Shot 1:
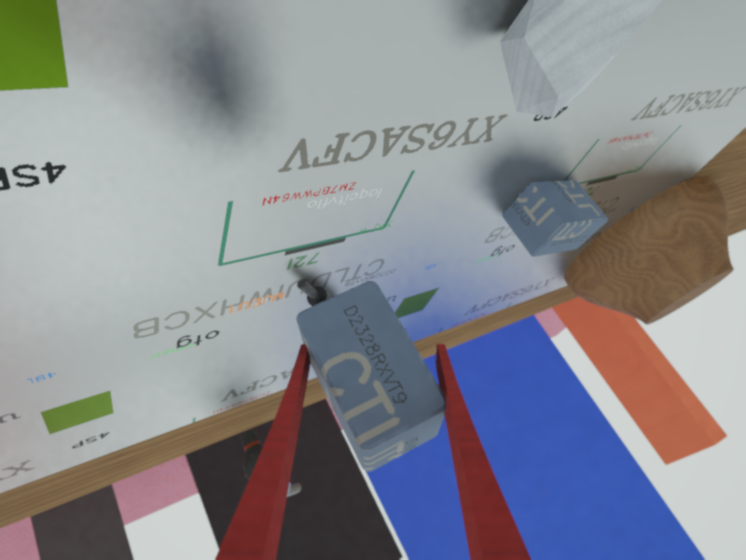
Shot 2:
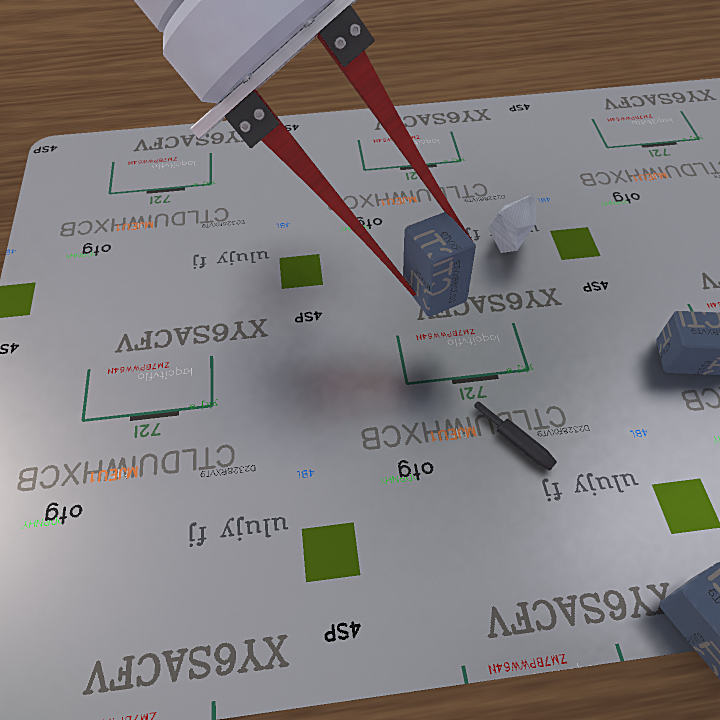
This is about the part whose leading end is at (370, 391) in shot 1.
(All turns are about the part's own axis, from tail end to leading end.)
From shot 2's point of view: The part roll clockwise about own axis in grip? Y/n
yes
